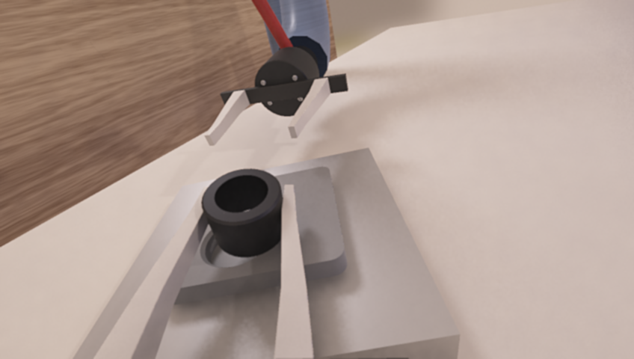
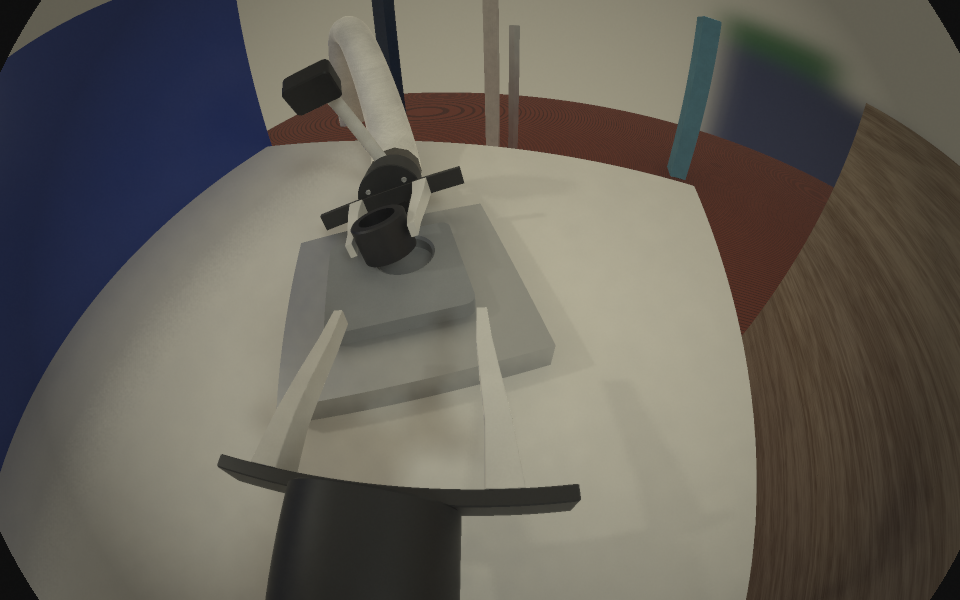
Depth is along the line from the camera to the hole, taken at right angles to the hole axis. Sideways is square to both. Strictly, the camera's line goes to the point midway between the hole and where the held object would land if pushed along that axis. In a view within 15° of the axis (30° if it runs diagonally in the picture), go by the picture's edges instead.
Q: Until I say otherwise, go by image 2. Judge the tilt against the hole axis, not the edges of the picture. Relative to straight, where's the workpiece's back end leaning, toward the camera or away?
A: It's leaning away from the camera.
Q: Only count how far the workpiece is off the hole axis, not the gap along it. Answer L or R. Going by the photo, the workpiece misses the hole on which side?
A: L
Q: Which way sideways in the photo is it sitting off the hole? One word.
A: left
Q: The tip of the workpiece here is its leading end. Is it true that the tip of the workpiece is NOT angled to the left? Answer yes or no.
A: yes
